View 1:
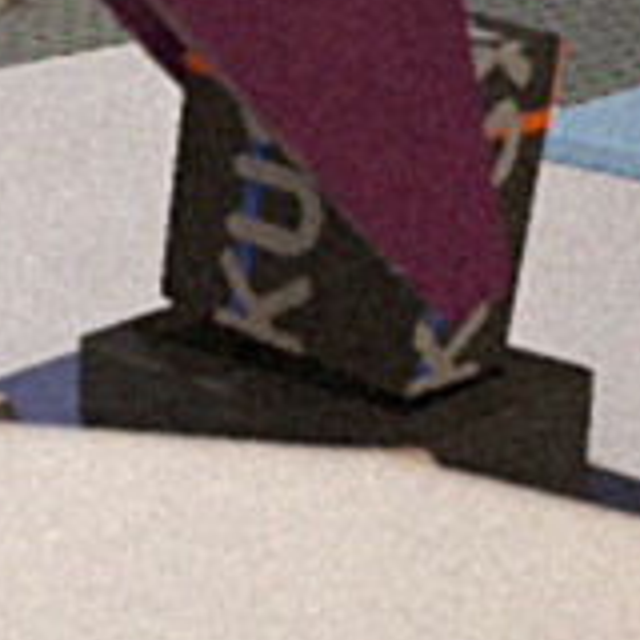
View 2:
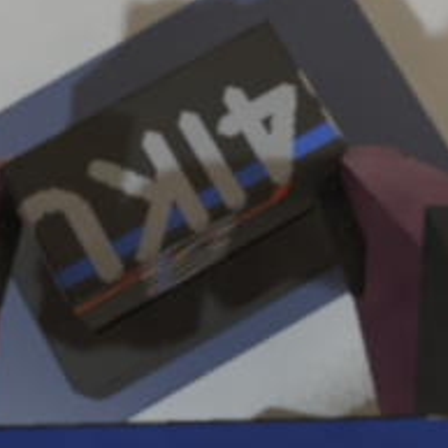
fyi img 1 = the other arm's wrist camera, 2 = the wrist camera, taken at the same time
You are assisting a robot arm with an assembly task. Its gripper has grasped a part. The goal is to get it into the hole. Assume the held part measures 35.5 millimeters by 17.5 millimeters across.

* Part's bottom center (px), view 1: (326, 333)
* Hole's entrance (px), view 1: (328, 352)
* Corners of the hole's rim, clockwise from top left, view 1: (153, 336), (259, 298), (513, 370), (408, 415)
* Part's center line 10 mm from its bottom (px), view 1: (339, 249)
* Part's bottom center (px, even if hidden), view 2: (172, 216)
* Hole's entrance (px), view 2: (174, 216)
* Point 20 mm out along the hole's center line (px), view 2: (167, 204)
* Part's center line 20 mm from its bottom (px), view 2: (171, 187)
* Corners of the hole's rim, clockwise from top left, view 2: (35, 223), (250, 99), (316, 208), (96, 335)
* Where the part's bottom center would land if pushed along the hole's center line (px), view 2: (173, 217)
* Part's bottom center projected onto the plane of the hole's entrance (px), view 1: (325, 352)
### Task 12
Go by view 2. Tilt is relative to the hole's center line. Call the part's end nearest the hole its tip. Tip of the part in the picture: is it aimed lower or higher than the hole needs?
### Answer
lower
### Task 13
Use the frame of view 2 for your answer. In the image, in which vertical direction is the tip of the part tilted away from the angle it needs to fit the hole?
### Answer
Down
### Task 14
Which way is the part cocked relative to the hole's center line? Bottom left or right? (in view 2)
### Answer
Left
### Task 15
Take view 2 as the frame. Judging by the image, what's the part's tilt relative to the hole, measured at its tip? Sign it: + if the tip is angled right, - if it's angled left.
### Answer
-2°
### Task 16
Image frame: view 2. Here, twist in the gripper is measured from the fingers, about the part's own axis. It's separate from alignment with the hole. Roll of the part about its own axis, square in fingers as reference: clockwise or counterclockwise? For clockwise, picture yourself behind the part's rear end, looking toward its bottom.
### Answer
Counterclockwise
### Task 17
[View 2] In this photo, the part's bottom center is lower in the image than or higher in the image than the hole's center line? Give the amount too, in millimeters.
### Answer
0 mm
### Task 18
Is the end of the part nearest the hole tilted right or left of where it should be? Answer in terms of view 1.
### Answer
left
